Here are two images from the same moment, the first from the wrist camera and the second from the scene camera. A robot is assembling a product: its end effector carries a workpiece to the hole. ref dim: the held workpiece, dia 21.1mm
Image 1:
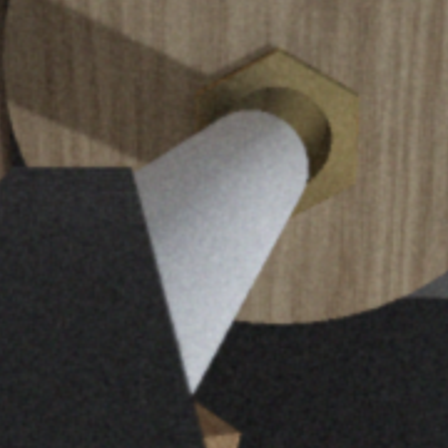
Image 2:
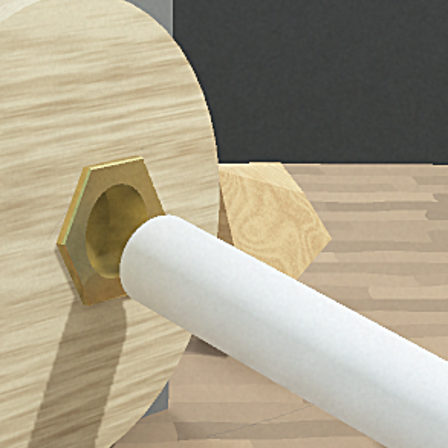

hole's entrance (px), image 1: (276, 139)
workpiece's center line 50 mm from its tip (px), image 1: (210, 210)
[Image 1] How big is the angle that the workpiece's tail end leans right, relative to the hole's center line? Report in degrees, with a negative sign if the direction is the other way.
-7
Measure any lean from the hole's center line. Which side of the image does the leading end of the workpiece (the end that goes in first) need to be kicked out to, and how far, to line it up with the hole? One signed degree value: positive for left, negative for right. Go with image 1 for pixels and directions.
7°
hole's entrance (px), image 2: (117, 231)
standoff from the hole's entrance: 10.5 mm
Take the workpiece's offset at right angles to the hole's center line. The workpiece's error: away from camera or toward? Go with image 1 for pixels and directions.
Away from the camera.
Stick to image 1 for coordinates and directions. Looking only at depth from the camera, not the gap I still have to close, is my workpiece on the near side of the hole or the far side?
It's on the far side.
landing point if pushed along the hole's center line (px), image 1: (249, 147)
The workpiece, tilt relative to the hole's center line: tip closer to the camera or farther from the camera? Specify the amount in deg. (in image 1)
farther, 14°
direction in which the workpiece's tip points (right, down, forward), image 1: [0.19, 0.00, 0.98]
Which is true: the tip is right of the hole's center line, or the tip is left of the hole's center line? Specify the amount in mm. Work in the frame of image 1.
left, 5.3 mm
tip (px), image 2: (157, 259)
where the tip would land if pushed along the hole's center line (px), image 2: (121, 252)
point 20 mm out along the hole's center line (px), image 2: (186, 244)
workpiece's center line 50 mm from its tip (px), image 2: (301, 339)
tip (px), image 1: (251, 166)
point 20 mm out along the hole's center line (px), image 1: (281, 176)
